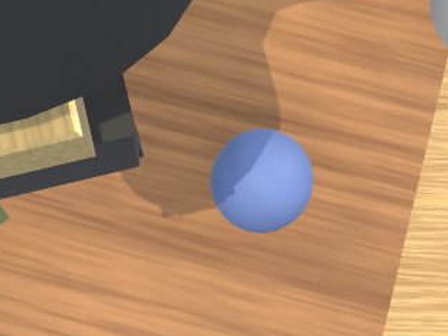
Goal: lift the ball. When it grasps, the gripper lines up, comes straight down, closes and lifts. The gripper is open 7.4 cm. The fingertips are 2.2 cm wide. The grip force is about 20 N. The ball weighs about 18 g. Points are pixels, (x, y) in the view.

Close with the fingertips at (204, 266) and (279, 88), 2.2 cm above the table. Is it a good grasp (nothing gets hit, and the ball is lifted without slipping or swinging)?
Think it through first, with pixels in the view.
Way in: clear.
The fingers overlap it by 1.7 cm from their tips.
Width at the pads: 3.7 cm
Once gripped, the pads press on it about 10° from head-on.
Weight: about 18 g
Center of mass: (261, 181), 0.7 cm horizontally from the middle of where it's gripped
The pads can hold that.
Answer: Yes
